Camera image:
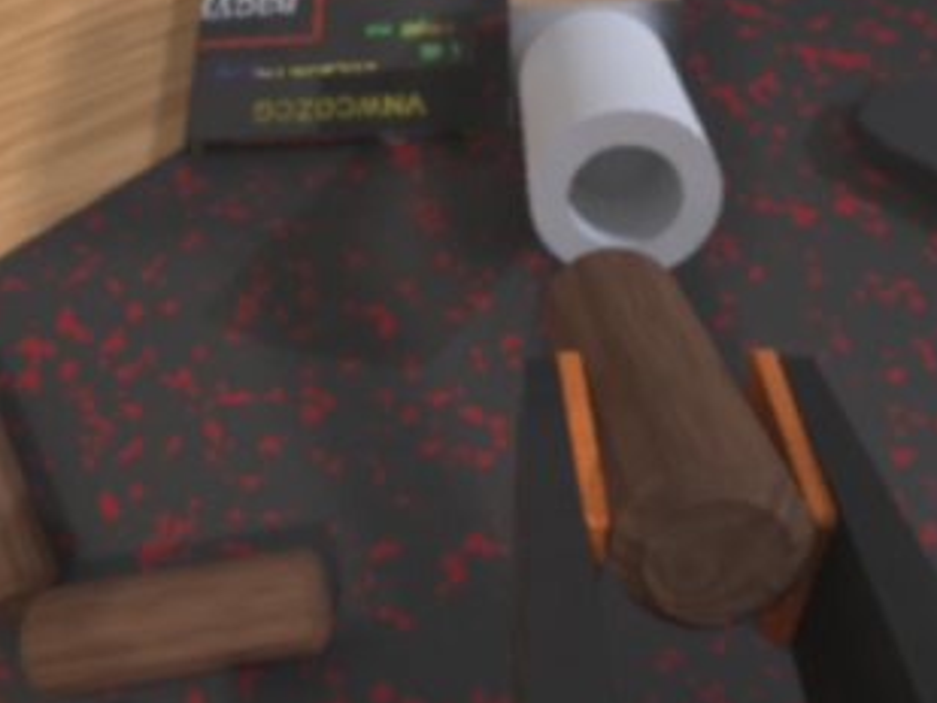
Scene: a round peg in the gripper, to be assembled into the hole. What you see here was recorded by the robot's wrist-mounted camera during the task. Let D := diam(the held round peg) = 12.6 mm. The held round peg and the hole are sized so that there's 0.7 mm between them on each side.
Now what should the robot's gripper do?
Swing the round peg's rear end 6° left and 6° to the far side, pivoting on its tip. Shift the round peg 4.3 mm right and 7.0 mm to the far side. Then push it straight in.

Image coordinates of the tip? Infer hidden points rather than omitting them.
[607, 302]

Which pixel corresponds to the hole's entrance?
[625, 197]

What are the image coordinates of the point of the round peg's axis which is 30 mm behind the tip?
[691, 496]

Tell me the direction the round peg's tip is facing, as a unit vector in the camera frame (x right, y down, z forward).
[0.01, -0.29, 0.96]

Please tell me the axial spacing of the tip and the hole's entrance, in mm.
33.3 mm

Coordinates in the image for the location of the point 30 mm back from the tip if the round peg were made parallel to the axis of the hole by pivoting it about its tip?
[654, 541]

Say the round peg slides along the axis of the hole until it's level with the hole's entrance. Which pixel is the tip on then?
[578, 154]
